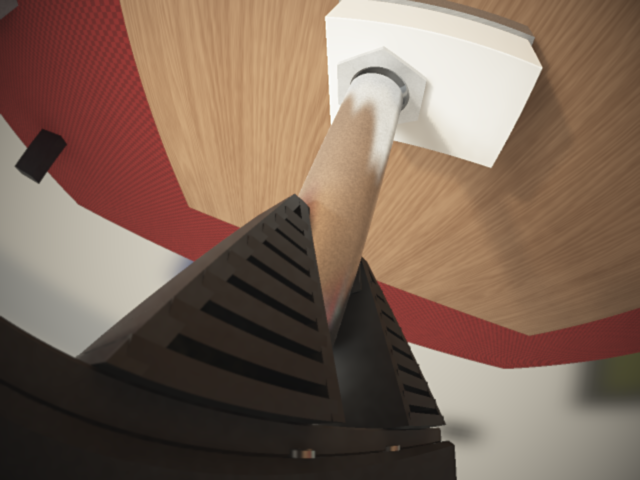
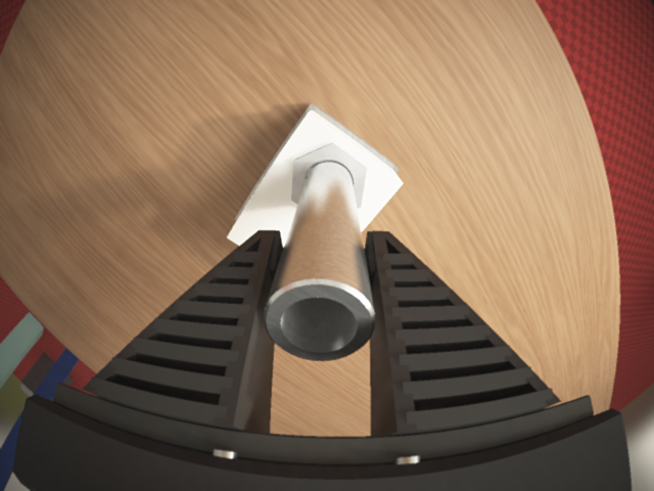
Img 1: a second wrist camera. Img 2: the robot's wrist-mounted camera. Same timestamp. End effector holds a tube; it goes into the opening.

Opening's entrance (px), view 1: (379, 92)
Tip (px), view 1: (375, 96)
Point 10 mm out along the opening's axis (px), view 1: (375, 104)
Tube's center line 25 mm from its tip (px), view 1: (363, 130)
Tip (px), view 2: (329, 184)
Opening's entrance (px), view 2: (328, 184)
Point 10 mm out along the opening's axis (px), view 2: (328, 189)
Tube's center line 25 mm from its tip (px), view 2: (327, 200)
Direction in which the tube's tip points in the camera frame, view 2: [0.03, -0.47, 0.88]
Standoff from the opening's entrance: 4 mm
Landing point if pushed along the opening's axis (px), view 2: (329, 182)
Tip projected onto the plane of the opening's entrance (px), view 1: (377, 92)
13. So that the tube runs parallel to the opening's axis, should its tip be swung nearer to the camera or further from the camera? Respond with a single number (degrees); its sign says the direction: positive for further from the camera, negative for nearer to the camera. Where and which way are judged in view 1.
0
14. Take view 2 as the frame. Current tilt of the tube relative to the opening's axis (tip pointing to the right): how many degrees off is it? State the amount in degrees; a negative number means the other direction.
0
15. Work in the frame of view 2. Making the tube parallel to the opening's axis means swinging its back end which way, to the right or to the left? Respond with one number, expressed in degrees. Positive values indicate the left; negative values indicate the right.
0
